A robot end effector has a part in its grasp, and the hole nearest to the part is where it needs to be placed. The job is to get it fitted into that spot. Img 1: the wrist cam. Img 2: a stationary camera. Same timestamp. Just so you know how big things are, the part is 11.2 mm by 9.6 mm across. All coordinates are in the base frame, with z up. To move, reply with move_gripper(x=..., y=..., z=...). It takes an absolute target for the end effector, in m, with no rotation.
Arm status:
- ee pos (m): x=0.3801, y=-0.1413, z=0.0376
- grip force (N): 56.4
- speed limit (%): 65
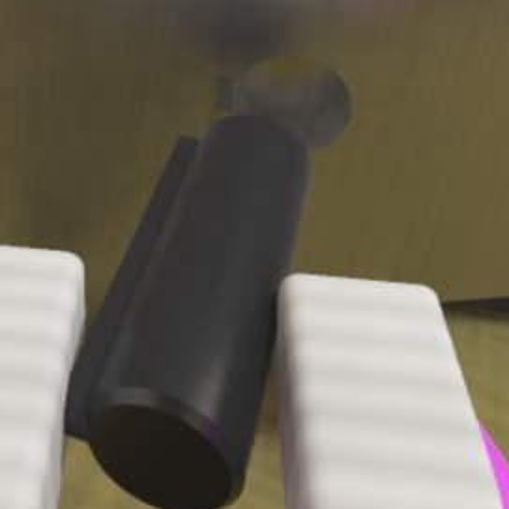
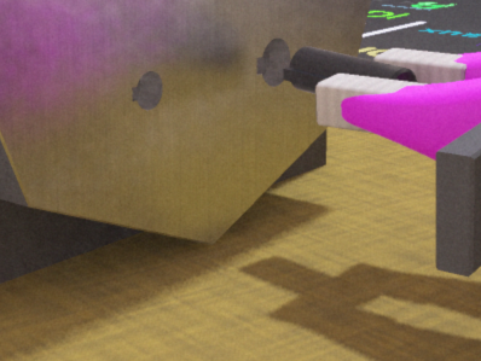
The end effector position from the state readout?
x=0.3801, y=-0.1413, z=0.0376
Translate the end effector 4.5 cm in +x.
move_gripper(x=0.4251, y=-0.1413, z=0.0376)
